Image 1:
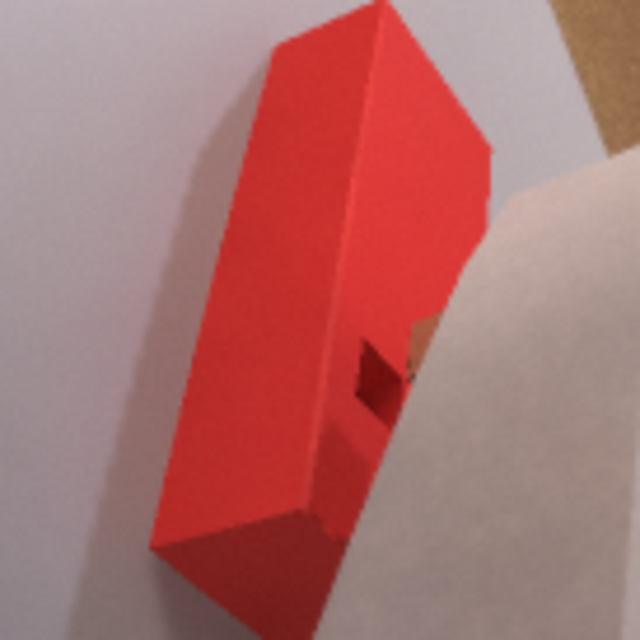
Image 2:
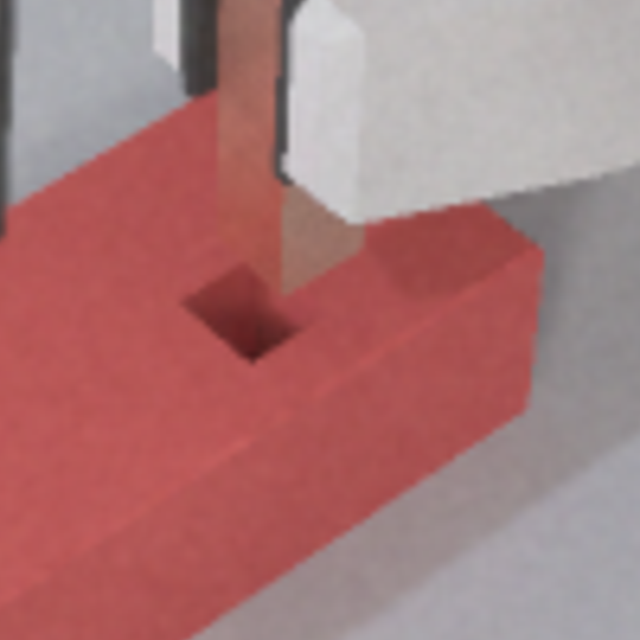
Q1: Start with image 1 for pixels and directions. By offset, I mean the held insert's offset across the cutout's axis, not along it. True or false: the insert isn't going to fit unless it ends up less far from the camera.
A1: False
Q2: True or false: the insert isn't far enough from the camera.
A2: True
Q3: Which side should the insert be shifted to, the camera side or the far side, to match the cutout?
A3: The far side, 2 mm.
